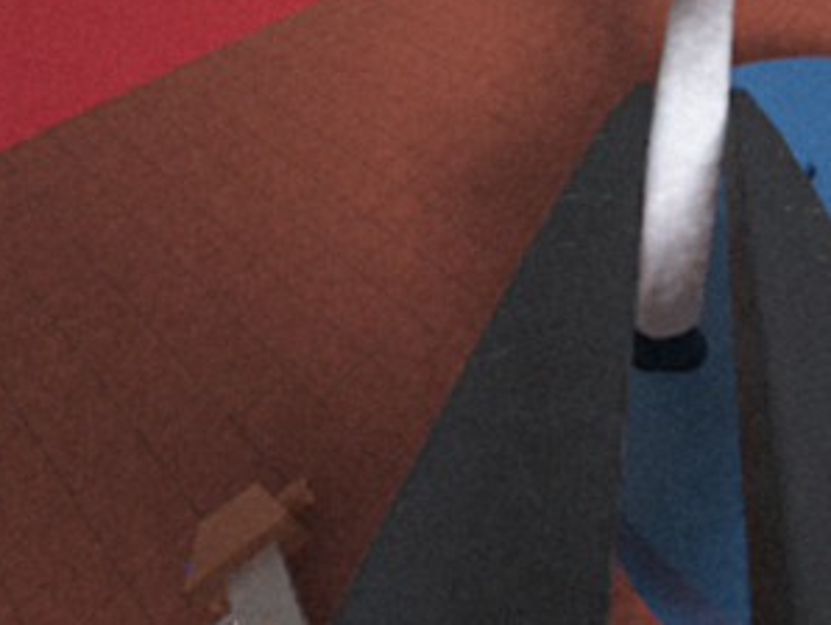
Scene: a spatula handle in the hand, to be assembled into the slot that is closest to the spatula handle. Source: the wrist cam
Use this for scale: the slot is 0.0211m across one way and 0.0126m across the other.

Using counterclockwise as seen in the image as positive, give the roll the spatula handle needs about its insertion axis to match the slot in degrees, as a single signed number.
-16

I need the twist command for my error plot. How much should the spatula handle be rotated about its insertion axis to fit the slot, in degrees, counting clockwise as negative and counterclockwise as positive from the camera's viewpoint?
-16°

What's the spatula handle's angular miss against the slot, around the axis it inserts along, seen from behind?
16 degrees counterclockwise

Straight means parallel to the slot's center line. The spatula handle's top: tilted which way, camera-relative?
Away from the camera.

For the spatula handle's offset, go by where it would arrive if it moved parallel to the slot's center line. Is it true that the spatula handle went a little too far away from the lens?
Yes

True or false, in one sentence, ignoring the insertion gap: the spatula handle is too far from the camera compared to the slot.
True, it is too far from the camera.

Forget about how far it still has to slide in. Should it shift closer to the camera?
Yes

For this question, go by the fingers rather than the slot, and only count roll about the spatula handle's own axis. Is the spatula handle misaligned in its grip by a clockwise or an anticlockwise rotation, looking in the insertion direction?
Anticlockwise

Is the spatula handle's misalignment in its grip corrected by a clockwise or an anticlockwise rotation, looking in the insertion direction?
Clockwise

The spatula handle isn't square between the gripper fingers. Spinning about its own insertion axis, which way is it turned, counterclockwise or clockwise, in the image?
counterclockwise

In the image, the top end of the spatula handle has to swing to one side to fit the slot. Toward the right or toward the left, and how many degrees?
Toward the left, 6°

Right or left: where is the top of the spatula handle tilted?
right
